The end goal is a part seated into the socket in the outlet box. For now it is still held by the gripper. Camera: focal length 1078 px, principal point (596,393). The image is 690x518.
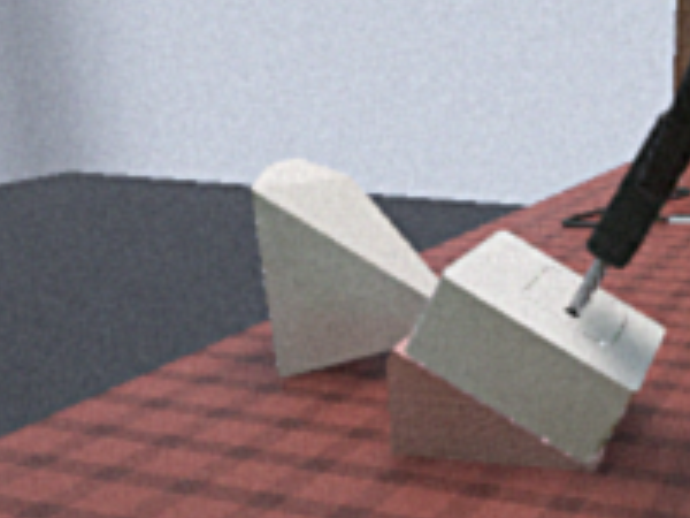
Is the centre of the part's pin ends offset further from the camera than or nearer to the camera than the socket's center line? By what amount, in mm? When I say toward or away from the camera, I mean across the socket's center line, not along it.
Unclear from this view: probably between 5 mm nearer and 9 mm further. A closer look or another angle would help.

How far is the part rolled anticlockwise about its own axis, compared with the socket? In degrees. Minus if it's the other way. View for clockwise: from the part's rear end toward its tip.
0.0

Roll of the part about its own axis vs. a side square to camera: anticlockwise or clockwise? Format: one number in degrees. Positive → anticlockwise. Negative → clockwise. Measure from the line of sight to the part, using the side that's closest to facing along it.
-2.5

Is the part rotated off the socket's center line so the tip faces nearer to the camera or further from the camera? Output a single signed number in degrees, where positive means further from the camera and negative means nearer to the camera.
0.0

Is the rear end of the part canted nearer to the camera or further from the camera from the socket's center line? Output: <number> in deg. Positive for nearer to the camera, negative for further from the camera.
0.0

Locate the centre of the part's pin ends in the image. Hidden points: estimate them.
(581,300)

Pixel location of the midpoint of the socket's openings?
(578,304)

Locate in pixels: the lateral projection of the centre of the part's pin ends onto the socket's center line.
(581,300)

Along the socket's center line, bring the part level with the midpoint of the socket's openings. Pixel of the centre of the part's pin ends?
(578,304)
